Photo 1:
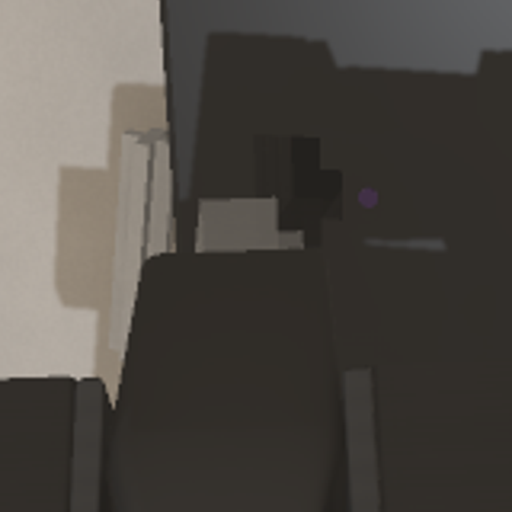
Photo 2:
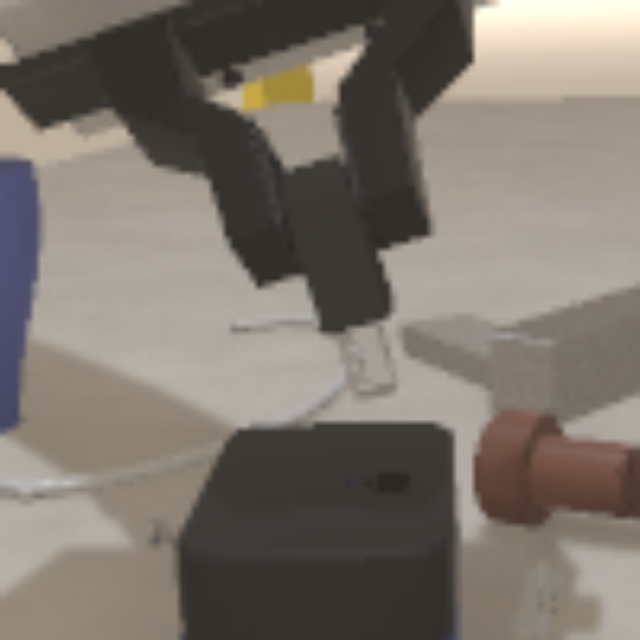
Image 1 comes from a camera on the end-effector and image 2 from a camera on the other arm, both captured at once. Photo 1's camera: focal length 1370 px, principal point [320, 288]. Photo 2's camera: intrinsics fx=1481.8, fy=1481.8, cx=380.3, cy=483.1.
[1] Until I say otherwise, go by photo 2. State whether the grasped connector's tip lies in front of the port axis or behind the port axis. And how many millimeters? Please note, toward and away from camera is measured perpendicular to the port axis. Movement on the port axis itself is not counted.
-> In front, 1 mm
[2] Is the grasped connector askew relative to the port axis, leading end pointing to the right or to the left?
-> Right
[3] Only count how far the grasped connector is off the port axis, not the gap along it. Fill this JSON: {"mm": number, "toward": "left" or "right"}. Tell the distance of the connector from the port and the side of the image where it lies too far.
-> {"mm": 1, "toward": "left"}
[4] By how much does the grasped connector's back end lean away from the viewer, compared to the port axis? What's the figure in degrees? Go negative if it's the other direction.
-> 4.0
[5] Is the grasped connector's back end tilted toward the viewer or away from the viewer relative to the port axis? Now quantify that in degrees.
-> Away, 4.0°
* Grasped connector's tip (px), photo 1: [241, 257]
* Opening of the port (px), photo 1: [287, 192]
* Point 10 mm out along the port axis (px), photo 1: [261, 225]
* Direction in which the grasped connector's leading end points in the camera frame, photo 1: [-0.04, -0.44, 0.90]
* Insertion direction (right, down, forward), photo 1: [0.23, -0.39, 0.89]
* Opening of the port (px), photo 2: [391, 483]
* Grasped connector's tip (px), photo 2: [382, 390]
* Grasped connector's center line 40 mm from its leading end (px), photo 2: [322, 201]
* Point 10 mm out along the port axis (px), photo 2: [390, 437]
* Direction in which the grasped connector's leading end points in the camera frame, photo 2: [0.30, 0.92, 0.25]
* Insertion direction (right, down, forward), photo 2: [0.04, 0.94, 0.33]
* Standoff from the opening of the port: 20 mm
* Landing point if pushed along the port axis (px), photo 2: [386, 484]
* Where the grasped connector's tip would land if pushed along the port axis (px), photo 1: [298, 184]
